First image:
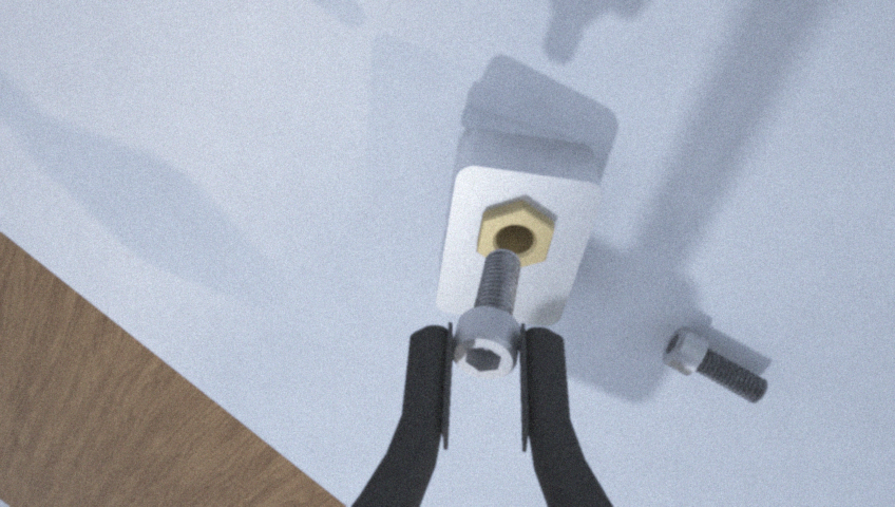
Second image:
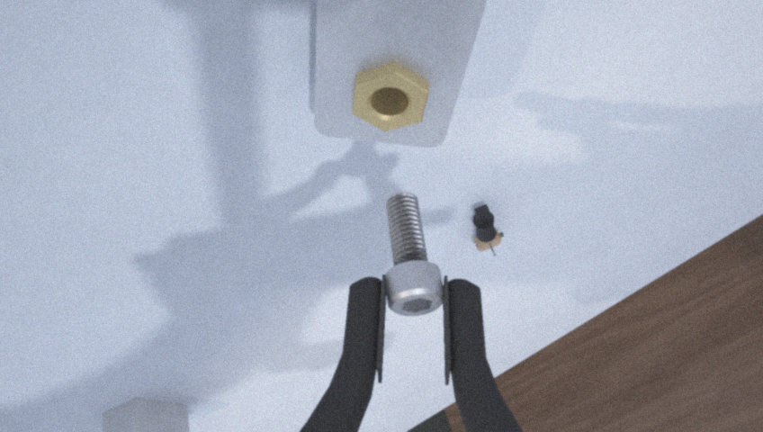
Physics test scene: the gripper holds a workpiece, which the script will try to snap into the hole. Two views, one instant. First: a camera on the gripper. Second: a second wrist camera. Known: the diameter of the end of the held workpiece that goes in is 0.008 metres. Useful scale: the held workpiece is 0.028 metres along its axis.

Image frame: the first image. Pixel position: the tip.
(503, 262)
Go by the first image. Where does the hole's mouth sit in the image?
(514, 241)
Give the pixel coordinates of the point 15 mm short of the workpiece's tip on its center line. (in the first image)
(493, 311)
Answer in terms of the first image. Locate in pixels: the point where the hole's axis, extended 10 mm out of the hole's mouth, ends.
(515, 268)
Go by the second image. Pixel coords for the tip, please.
(401, 200)
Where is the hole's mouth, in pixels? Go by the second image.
(389, 104)
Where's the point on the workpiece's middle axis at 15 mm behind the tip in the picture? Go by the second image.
(409, 254)
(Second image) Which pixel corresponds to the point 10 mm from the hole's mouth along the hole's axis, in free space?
(387, 134)
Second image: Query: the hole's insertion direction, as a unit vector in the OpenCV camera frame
[0.05, -0.82, 0.57]
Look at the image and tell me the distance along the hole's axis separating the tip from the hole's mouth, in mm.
21.1
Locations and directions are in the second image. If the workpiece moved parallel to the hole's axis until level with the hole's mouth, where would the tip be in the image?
(403, 136)
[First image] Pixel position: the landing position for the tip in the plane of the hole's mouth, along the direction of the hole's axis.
(502, 204)
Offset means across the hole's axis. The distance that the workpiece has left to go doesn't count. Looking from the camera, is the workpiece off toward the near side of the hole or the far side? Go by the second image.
Far side
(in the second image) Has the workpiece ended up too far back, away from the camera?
Yes
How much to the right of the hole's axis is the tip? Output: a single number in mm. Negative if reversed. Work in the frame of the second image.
+4.0
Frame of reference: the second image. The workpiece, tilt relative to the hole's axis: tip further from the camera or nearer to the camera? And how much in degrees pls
0.4 deg nearer
